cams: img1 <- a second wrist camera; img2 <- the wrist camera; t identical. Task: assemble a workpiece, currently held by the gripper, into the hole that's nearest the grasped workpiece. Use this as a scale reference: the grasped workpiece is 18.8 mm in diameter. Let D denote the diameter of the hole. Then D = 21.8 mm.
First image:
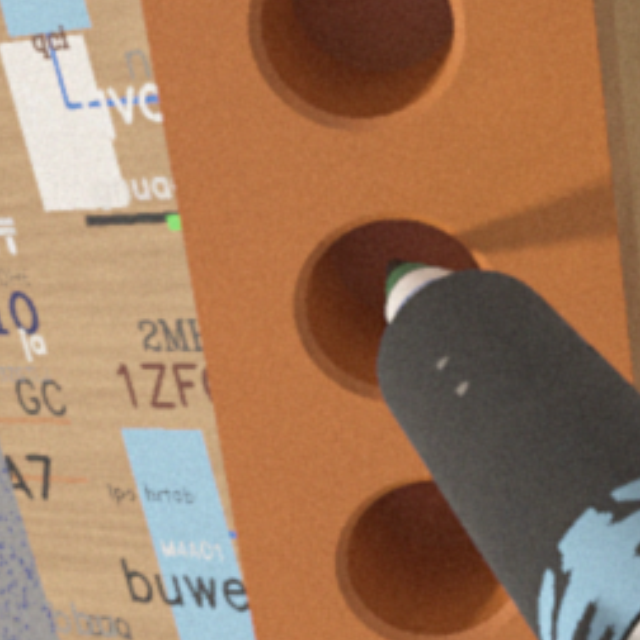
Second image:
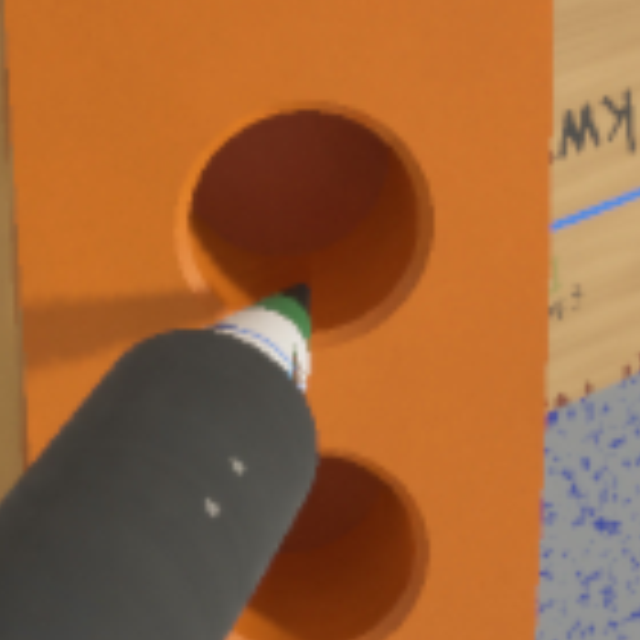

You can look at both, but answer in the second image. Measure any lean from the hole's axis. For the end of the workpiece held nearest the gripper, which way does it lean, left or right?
left

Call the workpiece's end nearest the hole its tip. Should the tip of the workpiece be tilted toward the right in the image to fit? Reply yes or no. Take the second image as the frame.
no

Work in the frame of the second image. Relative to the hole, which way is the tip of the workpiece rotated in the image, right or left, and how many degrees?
Right, 18 degrees

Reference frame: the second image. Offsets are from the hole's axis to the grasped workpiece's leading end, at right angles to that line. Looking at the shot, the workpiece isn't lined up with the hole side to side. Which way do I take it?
Right

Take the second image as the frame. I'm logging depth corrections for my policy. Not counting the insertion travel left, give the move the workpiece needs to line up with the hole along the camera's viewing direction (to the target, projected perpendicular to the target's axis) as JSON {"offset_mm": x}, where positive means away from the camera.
{"offset_mm": -5.5}

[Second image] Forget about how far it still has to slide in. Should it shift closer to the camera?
Yes
